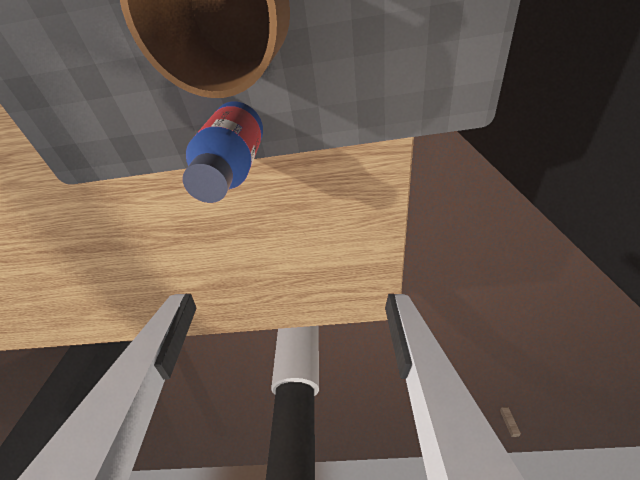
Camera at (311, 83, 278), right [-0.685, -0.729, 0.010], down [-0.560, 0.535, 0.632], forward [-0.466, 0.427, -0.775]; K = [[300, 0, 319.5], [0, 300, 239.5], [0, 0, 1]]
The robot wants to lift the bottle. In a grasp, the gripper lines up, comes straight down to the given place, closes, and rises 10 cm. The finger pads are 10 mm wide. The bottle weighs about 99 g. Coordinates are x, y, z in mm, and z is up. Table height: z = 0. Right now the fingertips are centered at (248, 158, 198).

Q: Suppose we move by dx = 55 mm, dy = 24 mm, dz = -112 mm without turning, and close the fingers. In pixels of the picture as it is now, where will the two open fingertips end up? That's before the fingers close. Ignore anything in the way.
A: (154, 141) and (276, 142)

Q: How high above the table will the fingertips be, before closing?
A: 85 mm

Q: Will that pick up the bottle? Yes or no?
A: No
